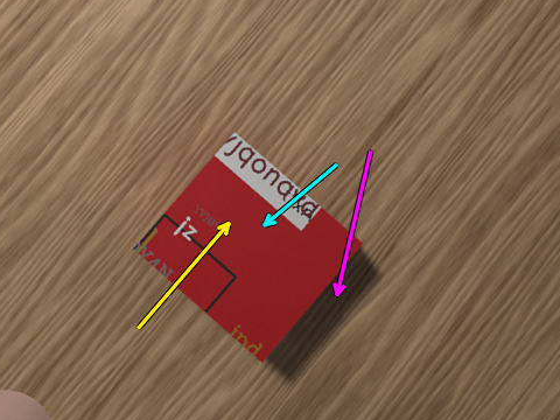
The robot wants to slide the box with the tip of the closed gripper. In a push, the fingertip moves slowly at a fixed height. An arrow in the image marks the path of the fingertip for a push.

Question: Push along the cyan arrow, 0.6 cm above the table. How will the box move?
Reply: It slides along with almost no turn.

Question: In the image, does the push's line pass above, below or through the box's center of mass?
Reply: Through it

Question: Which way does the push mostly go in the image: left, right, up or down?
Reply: left

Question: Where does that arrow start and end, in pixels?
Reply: From (336, 165) to (264, 224)
